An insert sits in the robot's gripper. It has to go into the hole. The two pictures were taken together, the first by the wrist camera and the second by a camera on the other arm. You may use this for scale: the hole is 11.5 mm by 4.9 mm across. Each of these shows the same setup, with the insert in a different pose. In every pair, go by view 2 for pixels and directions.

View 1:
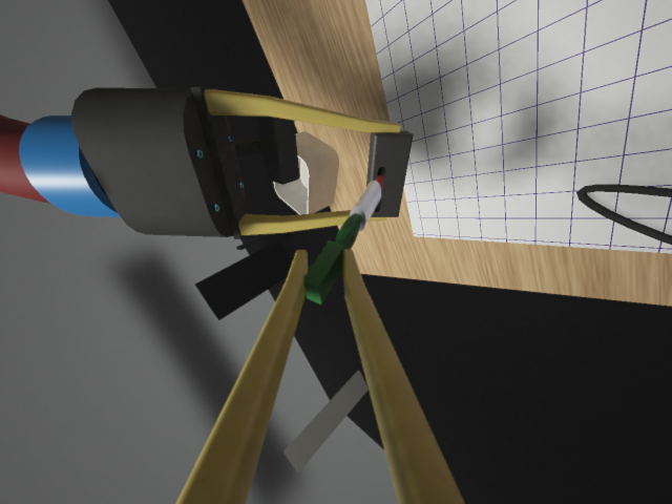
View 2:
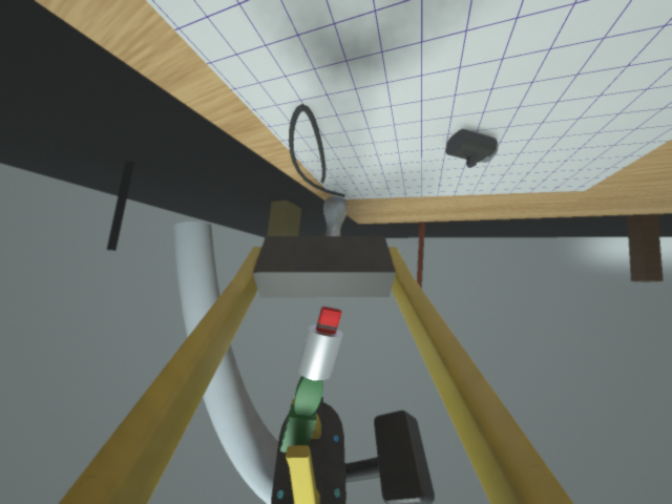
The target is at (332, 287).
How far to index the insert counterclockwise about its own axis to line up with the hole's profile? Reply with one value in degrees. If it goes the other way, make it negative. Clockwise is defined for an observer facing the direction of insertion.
0
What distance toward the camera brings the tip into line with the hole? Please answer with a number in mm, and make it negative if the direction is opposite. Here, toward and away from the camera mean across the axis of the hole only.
-3

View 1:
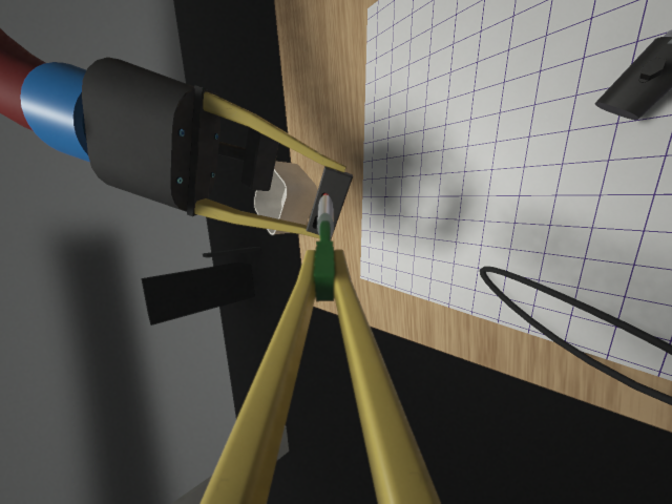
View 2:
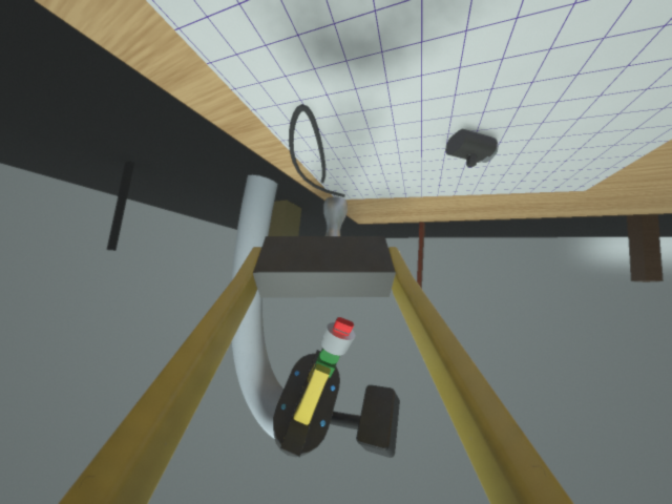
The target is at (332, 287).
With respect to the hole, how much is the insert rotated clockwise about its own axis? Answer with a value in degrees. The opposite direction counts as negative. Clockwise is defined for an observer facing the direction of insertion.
-18
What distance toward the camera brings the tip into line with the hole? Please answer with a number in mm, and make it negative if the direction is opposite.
3

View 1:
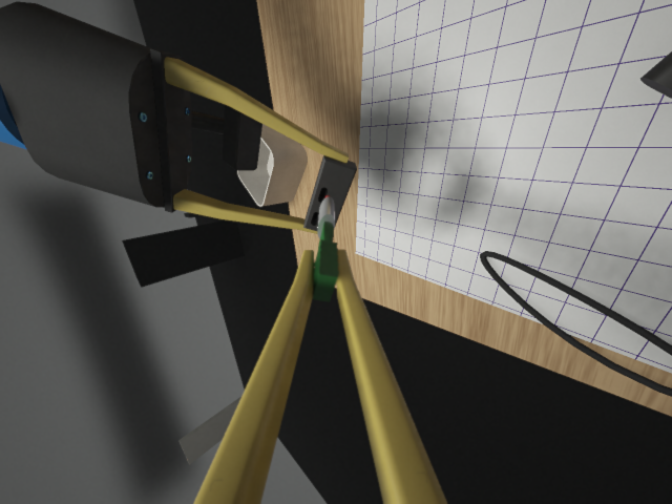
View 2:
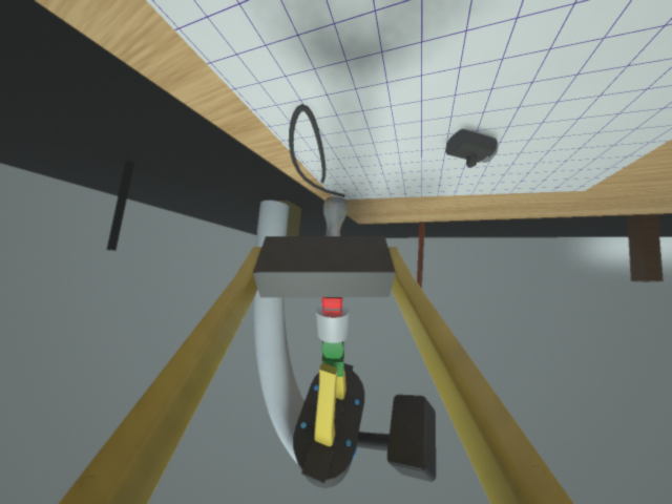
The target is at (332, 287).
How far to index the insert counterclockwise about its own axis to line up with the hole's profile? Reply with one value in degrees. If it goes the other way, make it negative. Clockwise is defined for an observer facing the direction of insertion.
-4
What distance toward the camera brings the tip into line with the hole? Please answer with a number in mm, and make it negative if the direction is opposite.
3
